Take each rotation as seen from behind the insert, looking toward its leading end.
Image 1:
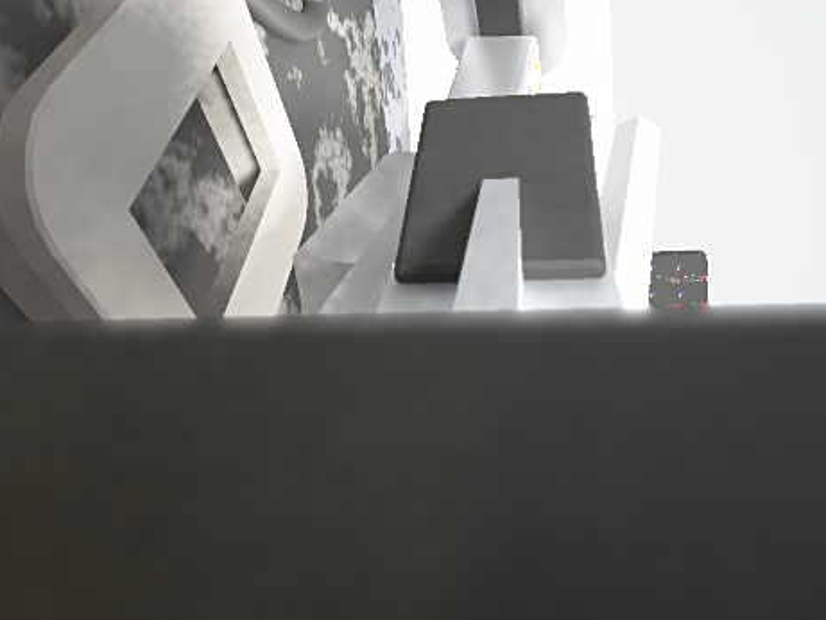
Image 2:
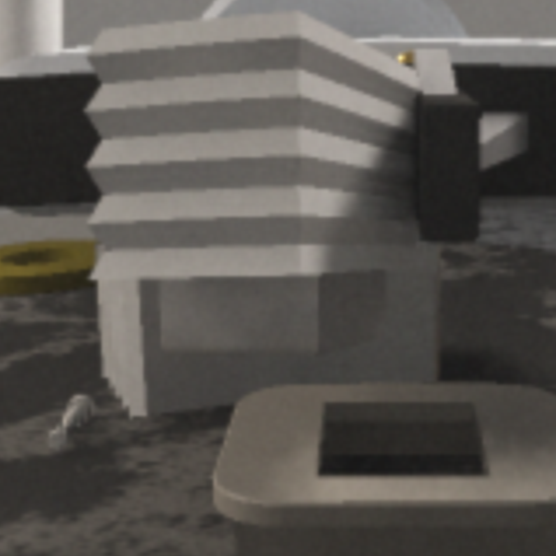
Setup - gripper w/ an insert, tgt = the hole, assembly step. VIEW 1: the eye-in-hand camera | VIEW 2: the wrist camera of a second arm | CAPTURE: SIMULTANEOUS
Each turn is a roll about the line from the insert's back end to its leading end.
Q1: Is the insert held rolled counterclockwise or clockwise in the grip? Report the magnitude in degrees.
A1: Clockwise, 16°
